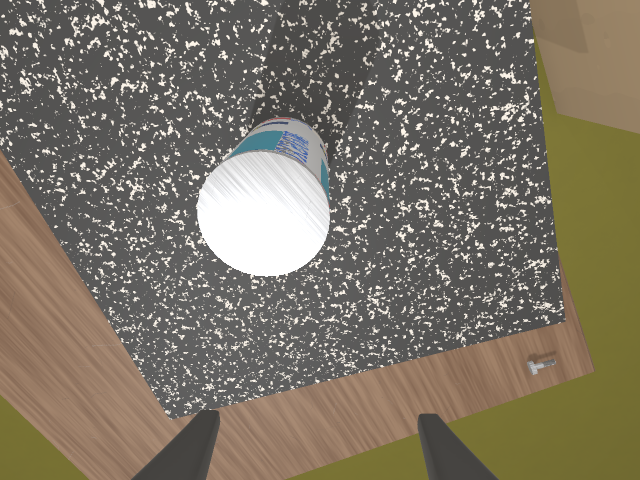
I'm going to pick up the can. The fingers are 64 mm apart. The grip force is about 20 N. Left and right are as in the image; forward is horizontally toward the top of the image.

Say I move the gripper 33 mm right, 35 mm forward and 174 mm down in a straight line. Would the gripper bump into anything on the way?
Yes.
